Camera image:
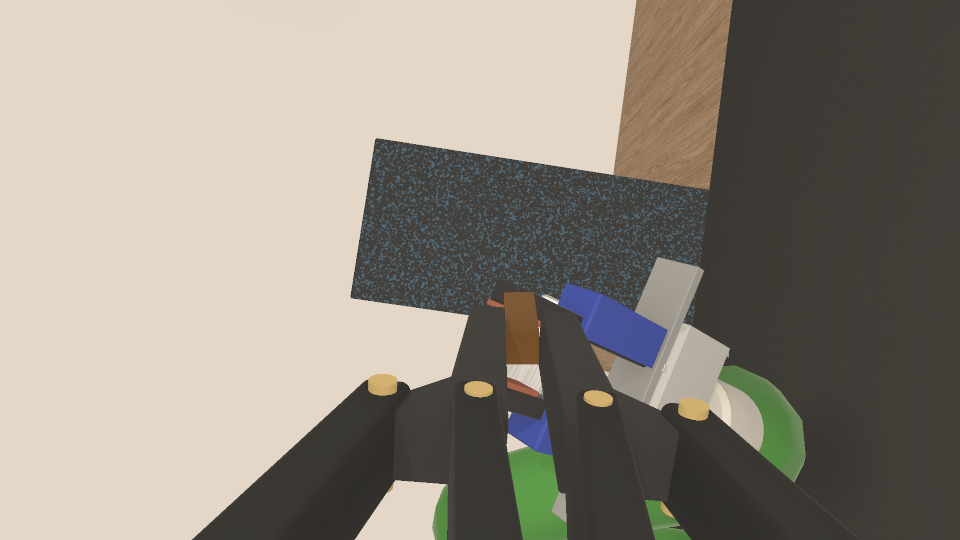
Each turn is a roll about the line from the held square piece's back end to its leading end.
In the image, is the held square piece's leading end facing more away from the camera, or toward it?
away
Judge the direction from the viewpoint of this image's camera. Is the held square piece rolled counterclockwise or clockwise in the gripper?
counterclockwise
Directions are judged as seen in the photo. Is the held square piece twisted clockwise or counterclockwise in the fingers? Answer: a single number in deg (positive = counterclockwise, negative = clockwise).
5.7
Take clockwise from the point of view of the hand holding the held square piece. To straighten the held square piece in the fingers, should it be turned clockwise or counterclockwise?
clockwise
